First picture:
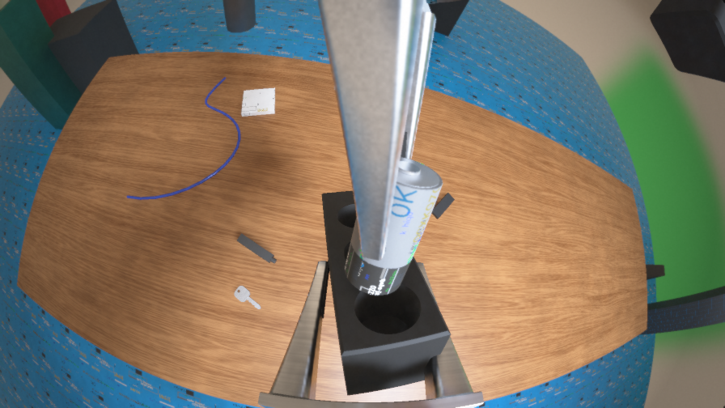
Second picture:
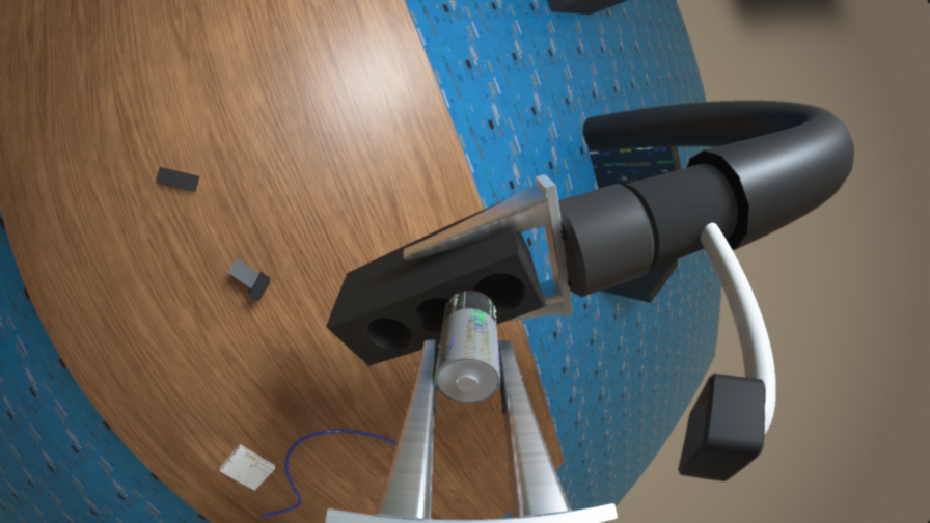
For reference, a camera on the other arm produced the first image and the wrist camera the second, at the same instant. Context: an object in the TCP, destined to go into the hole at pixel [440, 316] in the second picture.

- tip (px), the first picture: (373, 272)
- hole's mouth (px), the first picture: (370, 252)
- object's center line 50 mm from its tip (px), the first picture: (406, 169)
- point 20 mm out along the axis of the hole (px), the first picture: (371, 218)
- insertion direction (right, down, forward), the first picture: [0.00, 0.86, 0.52]
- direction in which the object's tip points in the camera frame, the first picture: [-0.20, 0.84, 0.51]
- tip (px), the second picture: (470, 312)
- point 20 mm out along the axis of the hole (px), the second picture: (438, 345)
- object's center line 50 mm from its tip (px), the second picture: (467, 382)
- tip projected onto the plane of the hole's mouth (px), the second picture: (470, 308)
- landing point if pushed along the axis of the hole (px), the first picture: (373, 276)
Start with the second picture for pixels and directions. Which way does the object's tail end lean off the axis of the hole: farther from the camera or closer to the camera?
closer
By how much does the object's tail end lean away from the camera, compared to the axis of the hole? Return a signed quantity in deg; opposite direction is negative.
-11
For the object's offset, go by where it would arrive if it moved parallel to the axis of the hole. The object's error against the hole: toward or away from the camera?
Toward
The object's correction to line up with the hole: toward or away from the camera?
Away
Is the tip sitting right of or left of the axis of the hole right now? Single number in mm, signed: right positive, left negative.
15.6
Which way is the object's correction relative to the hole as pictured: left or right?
Left
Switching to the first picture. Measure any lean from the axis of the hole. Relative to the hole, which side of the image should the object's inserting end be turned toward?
Right
